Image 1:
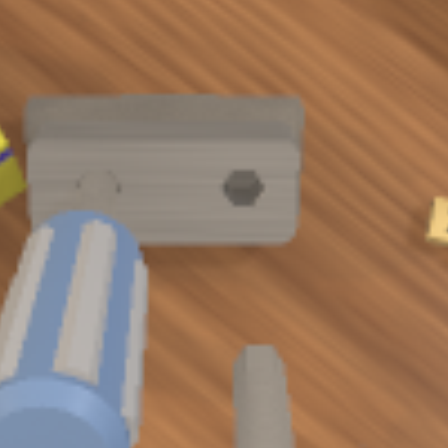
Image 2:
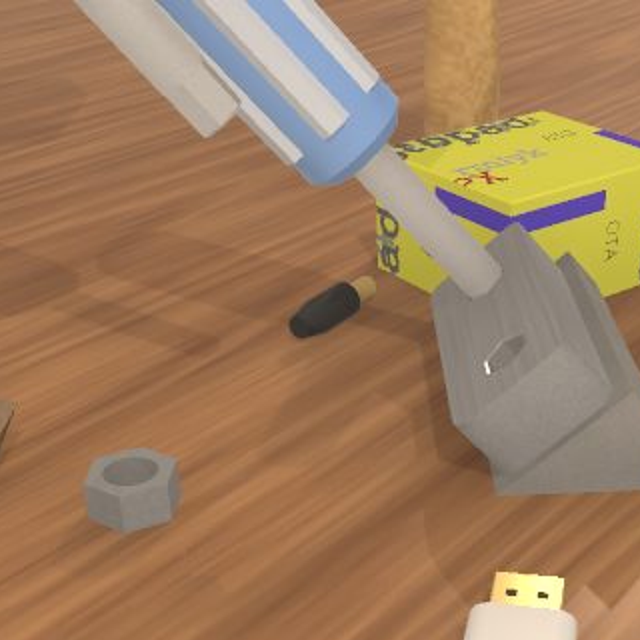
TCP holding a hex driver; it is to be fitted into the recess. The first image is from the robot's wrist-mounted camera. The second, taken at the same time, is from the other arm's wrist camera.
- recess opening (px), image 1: [243, 188]
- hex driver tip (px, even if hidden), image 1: [258, 361]
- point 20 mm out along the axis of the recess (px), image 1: [248, 221]
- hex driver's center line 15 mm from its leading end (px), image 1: [261, 404]
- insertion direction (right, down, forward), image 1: [-0.04, -0.45, 0.89]
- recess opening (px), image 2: [504, 352]
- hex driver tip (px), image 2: [224, 120]
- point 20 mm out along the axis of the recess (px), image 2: [439, 284]
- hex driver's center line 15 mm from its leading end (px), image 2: [162, 53]
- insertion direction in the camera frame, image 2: [0.65, 0.61, 0.45]
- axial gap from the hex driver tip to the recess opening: 69 mm
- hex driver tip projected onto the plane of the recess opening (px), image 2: [475, 374]
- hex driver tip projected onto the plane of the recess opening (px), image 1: [239, 217]
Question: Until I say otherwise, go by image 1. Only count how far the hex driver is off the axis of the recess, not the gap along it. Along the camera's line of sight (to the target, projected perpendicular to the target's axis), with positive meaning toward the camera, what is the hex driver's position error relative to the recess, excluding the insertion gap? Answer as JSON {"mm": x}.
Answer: {"mm": -8}
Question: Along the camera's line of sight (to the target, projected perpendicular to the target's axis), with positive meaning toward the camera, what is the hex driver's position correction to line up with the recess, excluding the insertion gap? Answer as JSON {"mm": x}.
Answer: {"mm": 8}
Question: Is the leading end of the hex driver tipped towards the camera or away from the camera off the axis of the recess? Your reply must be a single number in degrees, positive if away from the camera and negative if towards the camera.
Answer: 2
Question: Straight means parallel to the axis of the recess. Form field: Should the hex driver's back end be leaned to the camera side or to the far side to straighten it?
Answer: The back end should be leaned 2° to the far side.
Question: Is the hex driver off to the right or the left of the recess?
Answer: It's off to the left.
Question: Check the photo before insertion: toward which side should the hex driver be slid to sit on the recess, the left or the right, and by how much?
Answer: The right, 2 mm
